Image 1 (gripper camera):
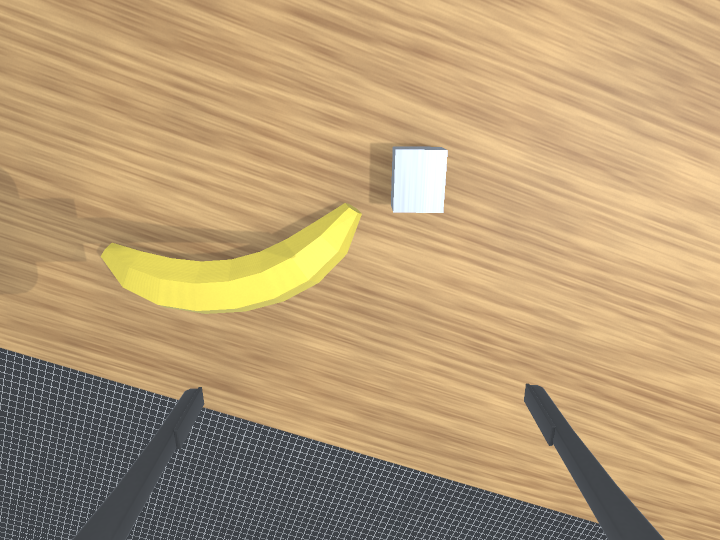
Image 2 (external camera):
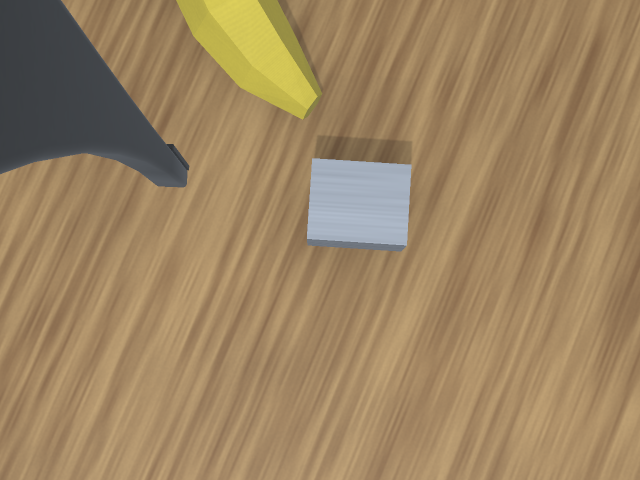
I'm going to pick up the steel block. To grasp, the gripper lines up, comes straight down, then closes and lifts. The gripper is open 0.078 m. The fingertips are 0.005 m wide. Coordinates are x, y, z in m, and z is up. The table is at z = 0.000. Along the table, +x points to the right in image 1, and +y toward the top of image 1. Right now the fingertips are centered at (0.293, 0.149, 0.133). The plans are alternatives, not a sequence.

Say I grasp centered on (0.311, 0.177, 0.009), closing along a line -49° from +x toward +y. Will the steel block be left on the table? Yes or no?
Yes

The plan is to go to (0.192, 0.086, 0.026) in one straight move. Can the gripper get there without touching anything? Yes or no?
Yes

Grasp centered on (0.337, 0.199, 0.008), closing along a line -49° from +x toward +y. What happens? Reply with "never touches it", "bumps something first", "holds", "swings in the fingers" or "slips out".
never touches it
